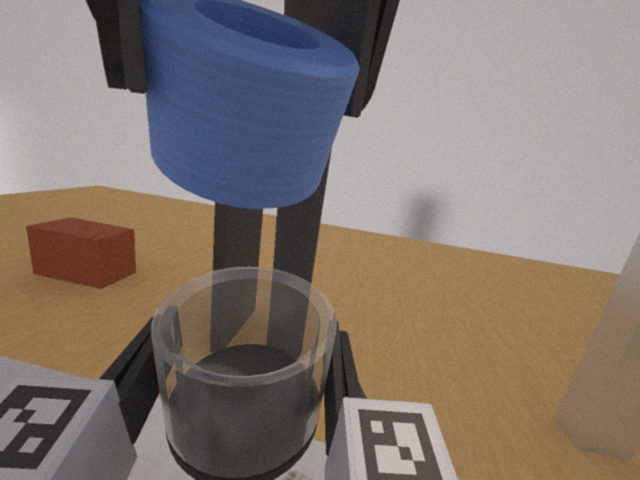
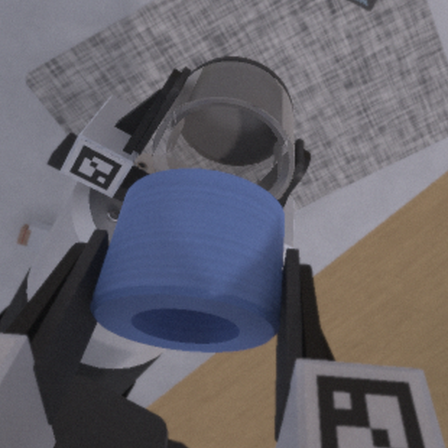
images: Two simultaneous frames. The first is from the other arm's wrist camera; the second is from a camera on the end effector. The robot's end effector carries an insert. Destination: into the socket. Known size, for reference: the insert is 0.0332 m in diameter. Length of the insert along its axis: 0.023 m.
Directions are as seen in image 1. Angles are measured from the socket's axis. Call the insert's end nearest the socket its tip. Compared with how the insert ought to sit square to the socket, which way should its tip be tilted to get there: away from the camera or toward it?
Toward it
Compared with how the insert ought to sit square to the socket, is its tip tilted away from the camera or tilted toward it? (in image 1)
Away from the camera
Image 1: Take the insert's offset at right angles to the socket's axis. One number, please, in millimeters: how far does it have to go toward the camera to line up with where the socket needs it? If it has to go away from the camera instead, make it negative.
+7.6 mm
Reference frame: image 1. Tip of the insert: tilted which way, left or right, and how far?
6° to the left
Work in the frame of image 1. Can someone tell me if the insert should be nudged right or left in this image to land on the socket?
It should be nudged right.
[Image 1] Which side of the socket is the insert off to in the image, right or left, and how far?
Left, 2.5 mm
